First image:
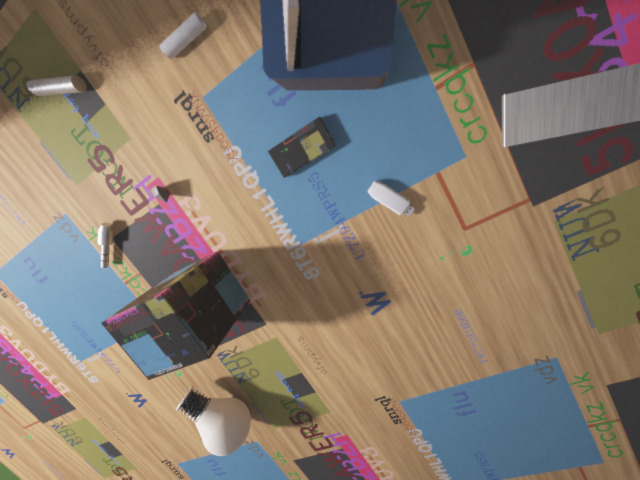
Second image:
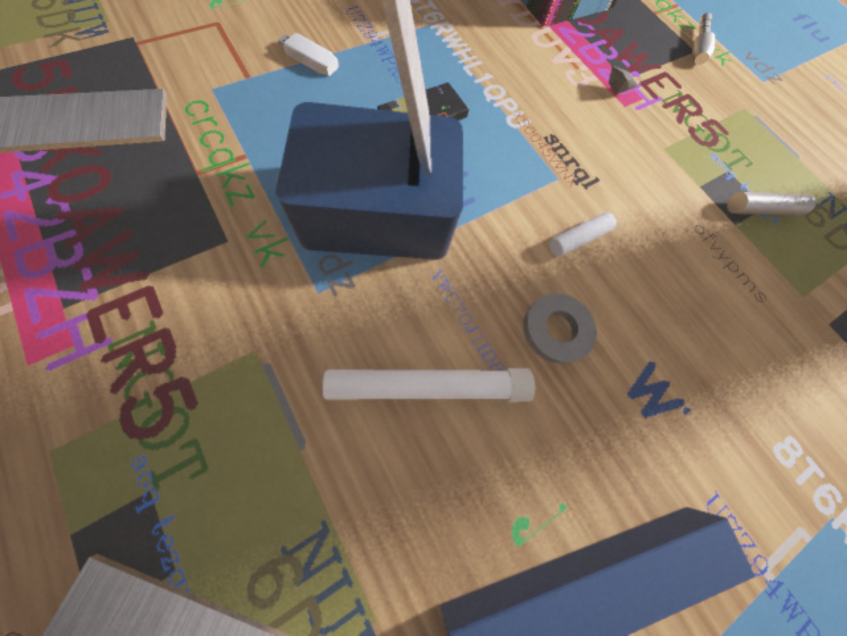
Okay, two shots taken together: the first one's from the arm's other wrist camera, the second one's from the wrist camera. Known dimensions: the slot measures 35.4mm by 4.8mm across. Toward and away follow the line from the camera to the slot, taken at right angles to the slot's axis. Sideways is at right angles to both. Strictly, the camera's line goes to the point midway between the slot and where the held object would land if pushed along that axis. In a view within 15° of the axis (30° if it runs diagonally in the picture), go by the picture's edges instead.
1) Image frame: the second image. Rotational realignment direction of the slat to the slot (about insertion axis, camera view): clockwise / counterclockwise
clockwise

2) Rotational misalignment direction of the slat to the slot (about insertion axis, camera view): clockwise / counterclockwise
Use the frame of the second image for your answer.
counterclockwise

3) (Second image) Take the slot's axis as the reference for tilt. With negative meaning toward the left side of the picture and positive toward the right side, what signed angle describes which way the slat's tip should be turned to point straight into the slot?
-15.1°

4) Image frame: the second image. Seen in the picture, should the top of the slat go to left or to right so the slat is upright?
right

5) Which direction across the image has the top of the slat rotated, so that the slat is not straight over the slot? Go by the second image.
Left

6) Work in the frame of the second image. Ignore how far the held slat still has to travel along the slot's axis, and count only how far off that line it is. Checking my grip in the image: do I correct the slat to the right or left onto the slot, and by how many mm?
Left, 4 mm

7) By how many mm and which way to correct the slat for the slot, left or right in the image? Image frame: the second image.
4 mm left

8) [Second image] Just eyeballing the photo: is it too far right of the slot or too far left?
It's too far right.

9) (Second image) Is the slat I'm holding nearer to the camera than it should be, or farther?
It's farther than it should be.

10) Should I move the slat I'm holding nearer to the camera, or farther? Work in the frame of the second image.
I should move it nearer.

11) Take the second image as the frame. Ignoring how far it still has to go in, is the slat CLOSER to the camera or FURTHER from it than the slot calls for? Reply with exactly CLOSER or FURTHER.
FURTHER
